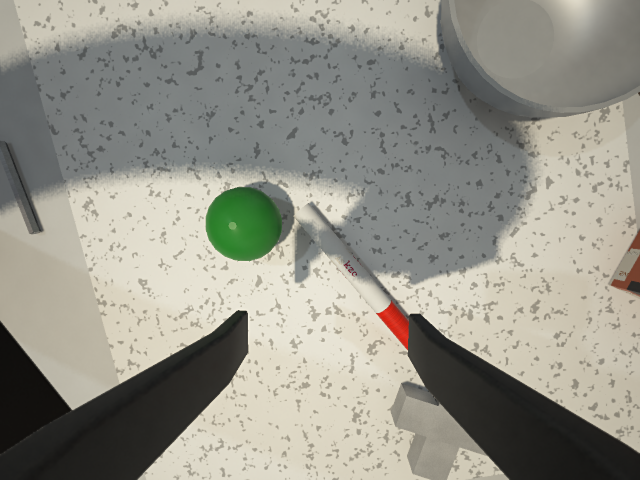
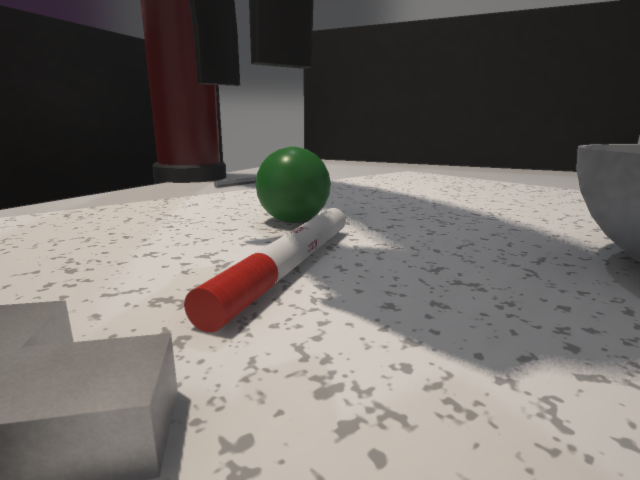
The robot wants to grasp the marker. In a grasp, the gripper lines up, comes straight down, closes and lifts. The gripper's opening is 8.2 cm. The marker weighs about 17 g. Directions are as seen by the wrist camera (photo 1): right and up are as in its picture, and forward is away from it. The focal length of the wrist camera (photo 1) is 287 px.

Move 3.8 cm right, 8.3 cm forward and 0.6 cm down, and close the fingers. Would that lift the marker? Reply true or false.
true

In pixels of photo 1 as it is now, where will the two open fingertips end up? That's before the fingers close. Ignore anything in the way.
(320, 306) and (423, 308)
